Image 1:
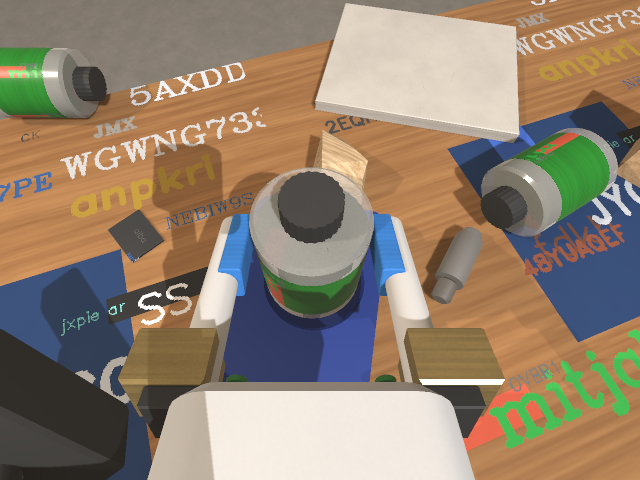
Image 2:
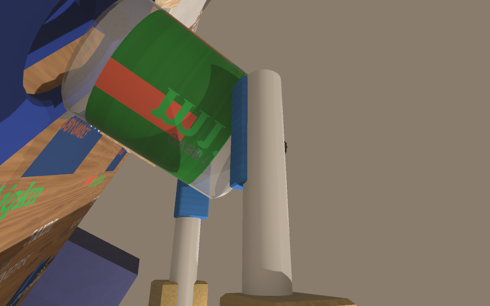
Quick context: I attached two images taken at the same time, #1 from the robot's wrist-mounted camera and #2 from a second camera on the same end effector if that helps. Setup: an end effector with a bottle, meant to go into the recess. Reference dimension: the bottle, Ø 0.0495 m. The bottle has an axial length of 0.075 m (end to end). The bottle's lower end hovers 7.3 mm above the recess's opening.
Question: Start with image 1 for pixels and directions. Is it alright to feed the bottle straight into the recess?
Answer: Yes. It's lined up and straight, so slide it straight in.
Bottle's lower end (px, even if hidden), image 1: (312, 273)
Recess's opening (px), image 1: (314, 279)
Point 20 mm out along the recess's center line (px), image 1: (314, 266)
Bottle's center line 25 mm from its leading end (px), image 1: (312, 255)
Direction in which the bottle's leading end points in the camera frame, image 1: [0.01, 0.46, 0.89]
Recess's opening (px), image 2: (86, 43)
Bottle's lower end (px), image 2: (106, 53)
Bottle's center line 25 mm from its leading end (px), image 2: (166, 94)
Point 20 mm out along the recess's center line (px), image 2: (136, 77)
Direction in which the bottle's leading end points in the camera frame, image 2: [-0.80, -0.55, -0.24]
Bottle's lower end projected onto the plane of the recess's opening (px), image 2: (87, 40)
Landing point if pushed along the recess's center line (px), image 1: (312, 278)
